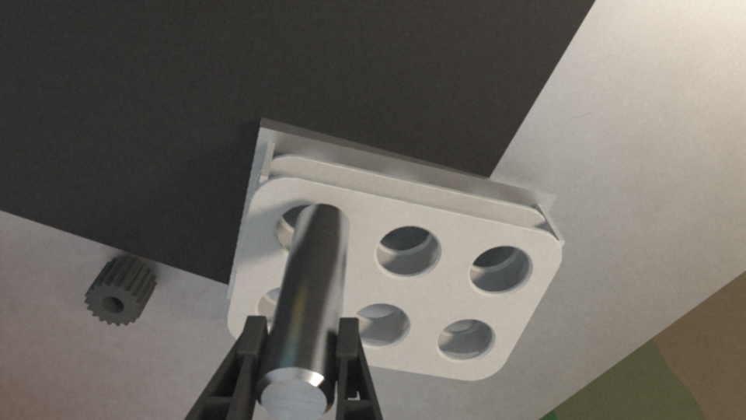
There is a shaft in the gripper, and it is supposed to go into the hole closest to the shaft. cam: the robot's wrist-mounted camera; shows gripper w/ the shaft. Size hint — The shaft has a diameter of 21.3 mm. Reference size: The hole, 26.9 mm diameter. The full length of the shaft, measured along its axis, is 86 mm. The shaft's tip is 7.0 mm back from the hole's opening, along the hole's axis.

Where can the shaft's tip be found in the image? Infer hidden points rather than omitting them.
(323, 224)

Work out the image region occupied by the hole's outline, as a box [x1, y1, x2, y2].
[275, 206, 340, 260]

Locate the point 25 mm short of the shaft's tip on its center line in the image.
(317, 262)

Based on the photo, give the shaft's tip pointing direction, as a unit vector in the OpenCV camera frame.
[0.02, -0.52, 0.85]

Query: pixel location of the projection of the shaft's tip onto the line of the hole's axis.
(308, 243)

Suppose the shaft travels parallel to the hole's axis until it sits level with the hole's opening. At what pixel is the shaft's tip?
(323, 214)

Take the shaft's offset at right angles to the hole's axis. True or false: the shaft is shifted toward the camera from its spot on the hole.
True

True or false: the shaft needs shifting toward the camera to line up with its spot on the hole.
False

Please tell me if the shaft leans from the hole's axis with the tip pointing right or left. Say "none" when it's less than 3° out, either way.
Right

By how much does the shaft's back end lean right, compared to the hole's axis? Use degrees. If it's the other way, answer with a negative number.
-4.5

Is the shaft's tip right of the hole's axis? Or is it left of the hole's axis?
Right

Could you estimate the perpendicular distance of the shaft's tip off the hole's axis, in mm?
11.4 mm
